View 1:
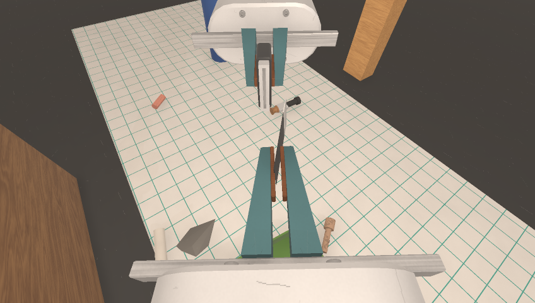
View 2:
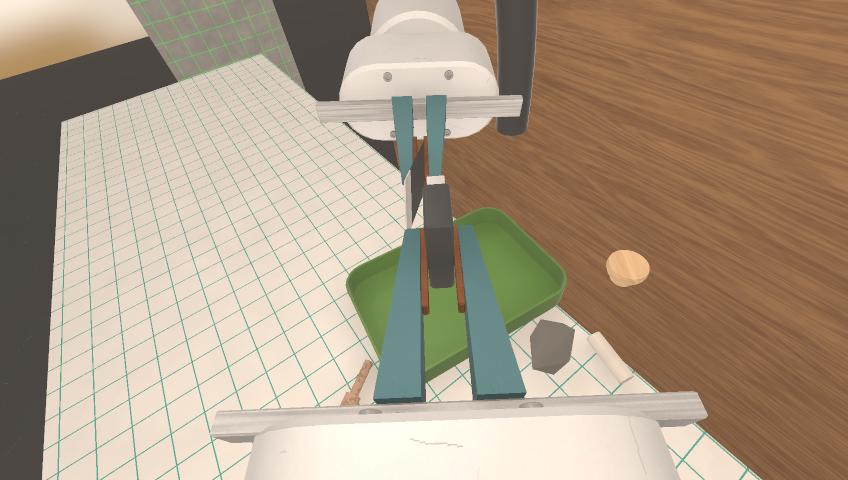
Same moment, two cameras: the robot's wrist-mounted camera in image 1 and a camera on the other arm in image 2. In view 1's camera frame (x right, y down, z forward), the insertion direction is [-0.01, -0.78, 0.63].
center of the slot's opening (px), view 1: (264, 90)
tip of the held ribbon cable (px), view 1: (285, 112)
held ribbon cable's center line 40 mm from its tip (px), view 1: (276, 171)
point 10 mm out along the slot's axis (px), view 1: (264, 100)
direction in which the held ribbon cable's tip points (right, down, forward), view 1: [0.17, -0.90, 0.39]
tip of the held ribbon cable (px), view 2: (405, 211)
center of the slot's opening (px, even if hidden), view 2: (437, 209)
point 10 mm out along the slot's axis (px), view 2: (436, 191)
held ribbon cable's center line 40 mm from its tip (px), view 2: (423, 169)
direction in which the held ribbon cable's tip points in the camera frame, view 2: [-0.18, 0.60, -0.78]
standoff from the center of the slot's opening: 9.4 mm
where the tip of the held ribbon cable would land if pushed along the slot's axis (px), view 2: (405, 228)
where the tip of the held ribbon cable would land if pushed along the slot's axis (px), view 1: (285, 102)

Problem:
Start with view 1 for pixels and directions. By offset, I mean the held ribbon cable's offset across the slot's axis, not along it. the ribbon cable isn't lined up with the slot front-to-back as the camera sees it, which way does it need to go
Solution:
forward, toward the camera

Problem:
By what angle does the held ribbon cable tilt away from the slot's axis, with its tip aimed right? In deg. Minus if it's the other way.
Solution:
11

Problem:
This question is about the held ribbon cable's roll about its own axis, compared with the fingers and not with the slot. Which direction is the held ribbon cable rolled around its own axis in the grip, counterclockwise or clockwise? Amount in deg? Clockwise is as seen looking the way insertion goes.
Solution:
counterclockwise, 1 degree

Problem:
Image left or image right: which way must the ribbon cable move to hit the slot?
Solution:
Image left

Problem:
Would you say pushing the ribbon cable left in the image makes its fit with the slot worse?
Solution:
No

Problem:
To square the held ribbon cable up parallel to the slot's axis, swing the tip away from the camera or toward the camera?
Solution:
away

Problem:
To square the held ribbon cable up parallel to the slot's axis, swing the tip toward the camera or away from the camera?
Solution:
away
